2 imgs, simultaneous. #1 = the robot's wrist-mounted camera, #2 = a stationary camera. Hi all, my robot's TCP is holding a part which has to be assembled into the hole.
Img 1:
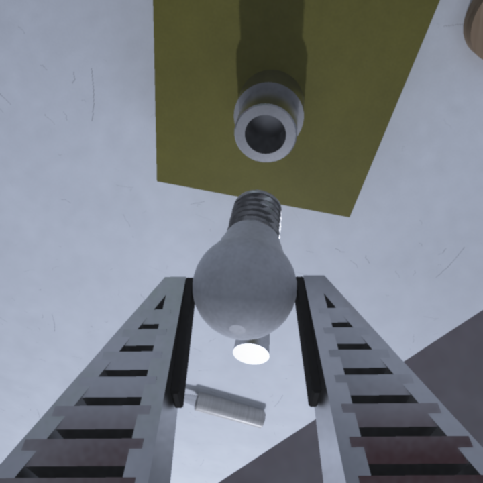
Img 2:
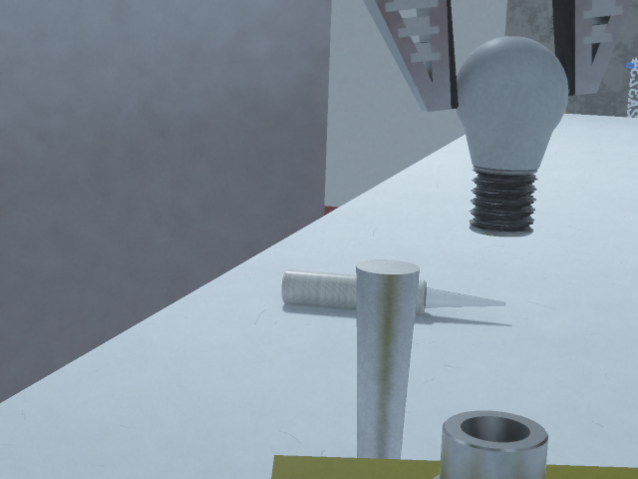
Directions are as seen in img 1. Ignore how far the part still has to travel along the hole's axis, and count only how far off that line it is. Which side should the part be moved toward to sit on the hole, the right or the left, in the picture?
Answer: left

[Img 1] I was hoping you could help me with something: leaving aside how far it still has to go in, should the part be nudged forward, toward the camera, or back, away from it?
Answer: forward

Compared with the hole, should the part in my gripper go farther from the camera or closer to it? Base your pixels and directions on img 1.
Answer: It should go closer to the camera.

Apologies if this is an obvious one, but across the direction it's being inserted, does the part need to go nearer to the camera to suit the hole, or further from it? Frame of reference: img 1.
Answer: nearer
